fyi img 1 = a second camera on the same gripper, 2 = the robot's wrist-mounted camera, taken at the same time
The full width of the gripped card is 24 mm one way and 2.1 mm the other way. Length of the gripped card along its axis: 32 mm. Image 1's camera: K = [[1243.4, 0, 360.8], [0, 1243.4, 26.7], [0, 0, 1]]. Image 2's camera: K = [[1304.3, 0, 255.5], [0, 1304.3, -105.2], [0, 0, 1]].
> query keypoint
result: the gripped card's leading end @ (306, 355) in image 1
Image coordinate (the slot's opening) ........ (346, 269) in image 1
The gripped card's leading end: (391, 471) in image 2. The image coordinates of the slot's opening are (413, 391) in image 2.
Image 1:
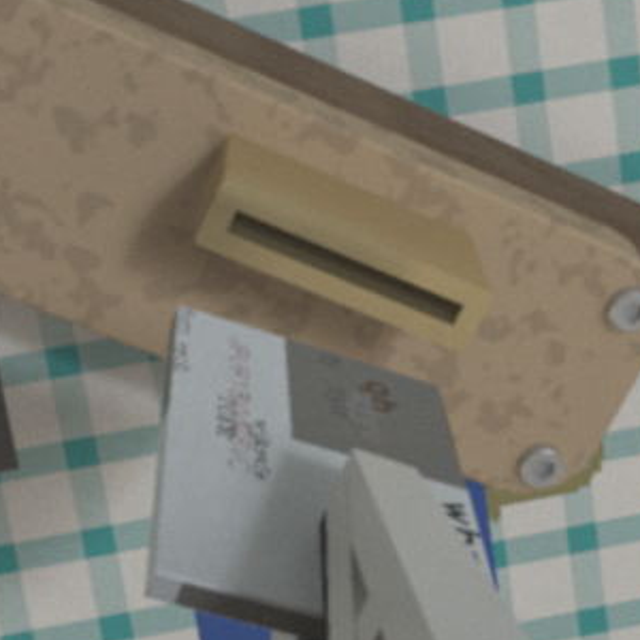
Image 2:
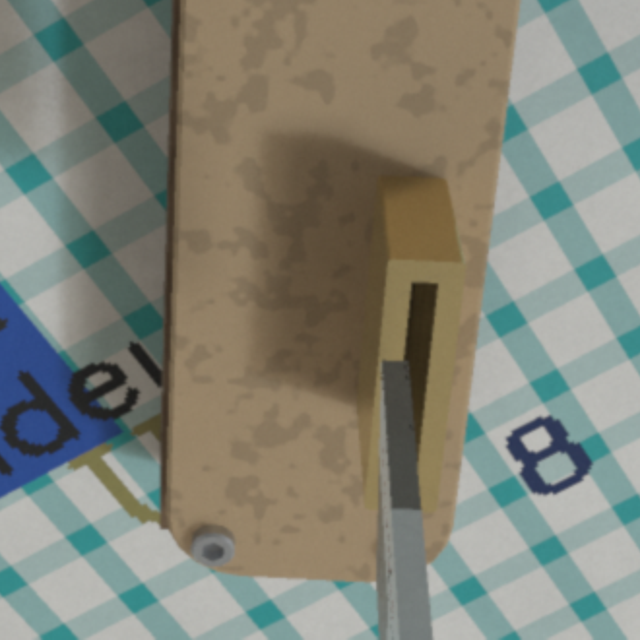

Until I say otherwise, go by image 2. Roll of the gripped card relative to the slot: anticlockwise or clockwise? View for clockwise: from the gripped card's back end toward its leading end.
Anticlockwise

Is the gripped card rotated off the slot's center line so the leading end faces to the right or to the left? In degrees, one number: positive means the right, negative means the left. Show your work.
Leading end at (391, 471)
10 mm back along its center line: (398, 576)
If it were straight, that would be at (401, 571)
The difference has a component of 4.2 px to the left
At about 13.19 px/mm, that's 4.2 / 13.19 = 0.3 mm
Its back end leans asin(0.3 / 10) = 2° that way, so its leading end points to the right
=> +2

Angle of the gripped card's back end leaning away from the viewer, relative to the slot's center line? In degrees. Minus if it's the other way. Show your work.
Leading end at (391, 471)
10 mm back along its center line: (398, 576)
If it were straight, that would be at (401, 571)
The difference has a component of 4.5 px away from the viewer
At about 10.01 px/mm, that's 4.5 / 10.01 = 0.4 mm
Its back end leans asin(0.4 / 10) = 2° that way, so its leading end points toward the viewer
=> +2

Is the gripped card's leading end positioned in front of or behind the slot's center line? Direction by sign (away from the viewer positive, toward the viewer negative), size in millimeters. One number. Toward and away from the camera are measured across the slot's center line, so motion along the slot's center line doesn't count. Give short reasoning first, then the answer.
Image 2: leading end at (391, 471), slot at (413, 391)
Image 1: leading end at (306, 355), slot at (346, 269)
Let g be the gap along the axis, d the offset away from image 2's camera, and s the offset to the right in image 2
s ≈ -2.8 mm
In image 2 it looks 6.0 mm out along the axis: 0.66 g + 0.75 d + 0.01 s = 6.0
In image 1 it looks -4.3 mm across the axis (right is positive): 0.93 d + 0.37 s = -4.3
Solving: g = 13.1 mm, d = -3.5 mm
=> -3.5

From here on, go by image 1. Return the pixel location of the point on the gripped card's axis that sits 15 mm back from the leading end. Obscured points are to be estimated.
(317, 463)

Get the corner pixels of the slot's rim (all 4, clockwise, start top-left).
(236, 209), (464, 305), (453, 326), (225, 231)

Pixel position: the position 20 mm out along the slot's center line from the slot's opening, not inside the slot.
(359, 376)

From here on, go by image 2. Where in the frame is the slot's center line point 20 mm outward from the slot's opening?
(437, 569)

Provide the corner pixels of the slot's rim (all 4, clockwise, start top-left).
(411, 281), (438, 283), (414, 493), (389, 492)

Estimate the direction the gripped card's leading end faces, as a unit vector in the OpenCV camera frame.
[0.04, -0.39, 0.92]

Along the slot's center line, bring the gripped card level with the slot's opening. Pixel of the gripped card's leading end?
(379, 363)

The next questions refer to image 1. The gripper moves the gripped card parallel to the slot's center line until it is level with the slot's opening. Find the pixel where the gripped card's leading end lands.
(303, 286)
